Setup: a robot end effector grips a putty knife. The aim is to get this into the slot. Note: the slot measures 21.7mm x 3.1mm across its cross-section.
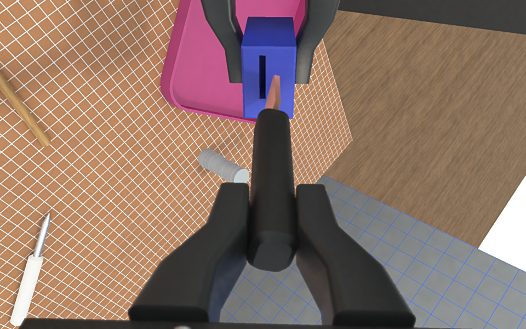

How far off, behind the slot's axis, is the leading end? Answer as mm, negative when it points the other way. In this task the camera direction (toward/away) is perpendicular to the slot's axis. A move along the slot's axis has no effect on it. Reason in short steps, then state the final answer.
Leading end at [271, 88], slot at [262, 77]
Gap along the axis ≈ 3.2 mm
Pushed straight in, it lands at [271, 85]
Its miss has a component of 7.1 px away from the viewer
Scale that way ≈ 1.98 px/mm
Offset = 7.1 / 1.98 = 3.6 mm
=> 3.6
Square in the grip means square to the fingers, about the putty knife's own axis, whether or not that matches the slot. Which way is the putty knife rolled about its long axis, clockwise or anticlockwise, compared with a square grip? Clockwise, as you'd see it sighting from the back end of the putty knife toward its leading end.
Clockwise
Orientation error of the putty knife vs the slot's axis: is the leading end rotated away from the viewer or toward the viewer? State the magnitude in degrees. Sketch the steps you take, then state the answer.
Leading end at [271, 88]
50 mm back along its center line: [271, 148]
If it were straight, that would be at [269, 143]
The difference has a component of 5.1 px away from the viewer
At about 2.3 px/mm, that's 5.1 / 2.3 = 2.2 mm
Its back end leans asin(2.2 / 50) = 3° that way, so its leading end points toward the viewer
=> Toward, 3 degrees
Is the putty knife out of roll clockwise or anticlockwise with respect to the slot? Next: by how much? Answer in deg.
Clockwise, 14 degrees
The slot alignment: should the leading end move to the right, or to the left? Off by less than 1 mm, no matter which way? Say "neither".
Left
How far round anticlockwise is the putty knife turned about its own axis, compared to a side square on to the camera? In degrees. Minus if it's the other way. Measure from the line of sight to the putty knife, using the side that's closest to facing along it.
-15
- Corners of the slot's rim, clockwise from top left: [259, 55], [265, 55], [265, 99], [259, 99]
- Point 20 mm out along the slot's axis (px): [261, 95]
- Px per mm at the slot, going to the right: 2.1
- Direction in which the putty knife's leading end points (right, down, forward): [0.01, -0.60, 0.80]
